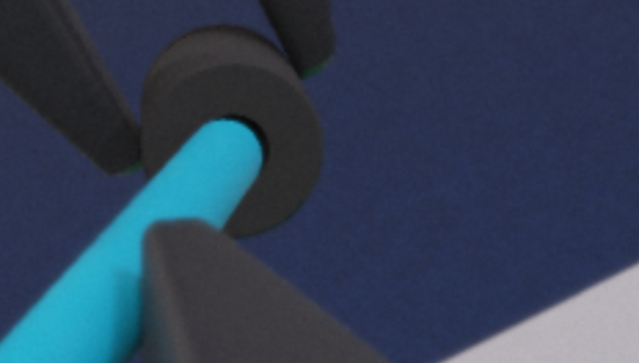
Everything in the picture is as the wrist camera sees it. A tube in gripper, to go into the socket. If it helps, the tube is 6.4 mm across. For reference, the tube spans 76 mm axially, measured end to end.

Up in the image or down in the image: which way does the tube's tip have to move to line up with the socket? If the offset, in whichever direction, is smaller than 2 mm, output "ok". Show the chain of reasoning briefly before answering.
Tip at x=224, y=157, socket at x=232, y=151
Gap along the axis ≈ 10.3 mm
Pushed straight in, it lands at x=219, y=136
Its miss has a component of 15.0 px up in the image
Scale that way ≈ 10.79 px/mm
Offset = 15.0 / 10.79 = 1.4 mm
Answer: ok
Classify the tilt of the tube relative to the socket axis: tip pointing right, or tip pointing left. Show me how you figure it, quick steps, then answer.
Tip at x=224, y=157
50 mm back along its center line: x=104, y=307
If it were straight, that would be at x=260, y=311
The difference has a component of 155.6 px left
At about 16.26 px/mm, that's 155.6 / 16.26 = 9.6 mm
Its back end leans asin(9.6 / 50) = 11° that way, so its tip points right
Answer: right
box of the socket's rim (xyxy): [196, 114, 269, 187]
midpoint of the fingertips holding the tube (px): x=55, y=315
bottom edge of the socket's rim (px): x=231, y=187
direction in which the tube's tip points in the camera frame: [0.22, -0.29, 0.93]
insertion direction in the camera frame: [0.03, -0.30, 0.95]
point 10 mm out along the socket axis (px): x=238, y=172
